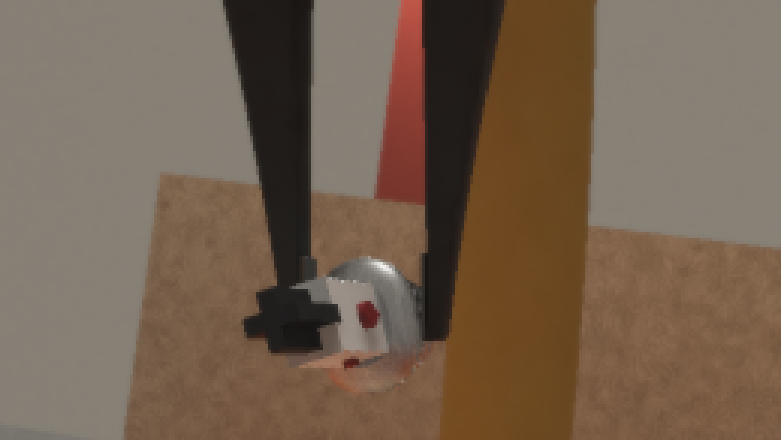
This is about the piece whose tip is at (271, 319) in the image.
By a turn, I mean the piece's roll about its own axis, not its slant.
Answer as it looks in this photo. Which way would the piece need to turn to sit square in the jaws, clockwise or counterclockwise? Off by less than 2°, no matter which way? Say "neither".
Clockwise

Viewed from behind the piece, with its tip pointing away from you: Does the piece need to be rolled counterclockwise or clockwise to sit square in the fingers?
Counterclockwise

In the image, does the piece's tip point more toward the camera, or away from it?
Toward

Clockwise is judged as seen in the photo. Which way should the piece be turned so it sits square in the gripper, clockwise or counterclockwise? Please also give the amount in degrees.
15° clockwise

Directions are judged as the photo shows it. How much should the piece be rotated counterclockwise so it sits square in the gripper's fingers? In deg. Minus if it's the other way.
-15
